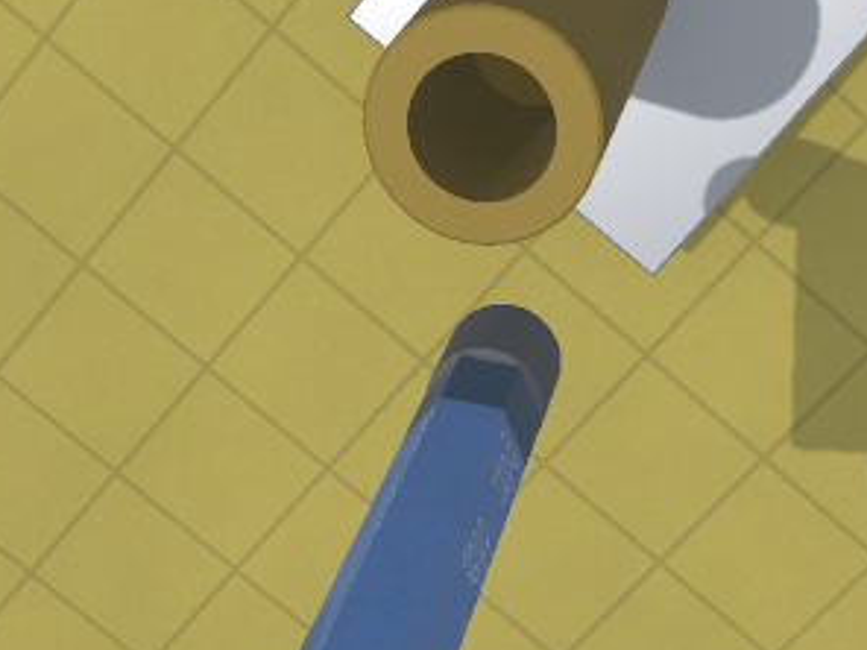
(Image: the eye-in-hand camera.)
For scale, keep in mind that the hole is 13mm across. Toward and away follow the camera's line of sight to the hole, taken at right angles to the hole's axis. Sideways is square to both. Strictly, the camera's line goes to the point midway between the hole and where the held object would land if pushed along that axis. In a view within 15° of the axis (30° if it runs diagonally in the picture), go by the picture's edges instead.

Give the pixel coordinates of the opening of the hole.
(481, 128)

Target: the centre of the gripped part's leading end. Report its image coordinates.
(506, 355)

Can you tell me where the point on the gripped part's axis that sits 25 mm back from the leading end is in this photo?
(460, 462)

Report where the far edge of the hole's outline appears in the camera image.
(448, 193)

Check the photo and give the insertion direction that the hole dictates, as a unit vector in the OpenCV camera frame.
[0.11, -0.44, 0.89]

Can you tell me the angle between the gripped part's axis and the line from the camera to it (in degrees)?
21

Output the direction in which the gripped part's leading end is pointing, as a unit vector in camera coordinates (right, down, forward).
[0.10, -0.45, 0.89]

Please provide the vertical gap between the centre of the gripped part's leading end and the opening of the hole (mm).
3.9

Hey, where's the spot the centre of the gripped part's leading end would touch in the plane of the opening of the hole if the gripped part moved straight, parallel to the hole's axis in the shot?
(512, 340)

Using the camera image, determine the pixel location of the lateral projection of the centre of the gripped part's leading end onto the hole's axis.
(474, 140)

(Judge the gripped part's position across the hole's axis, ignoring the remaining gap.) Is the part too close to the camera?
No.
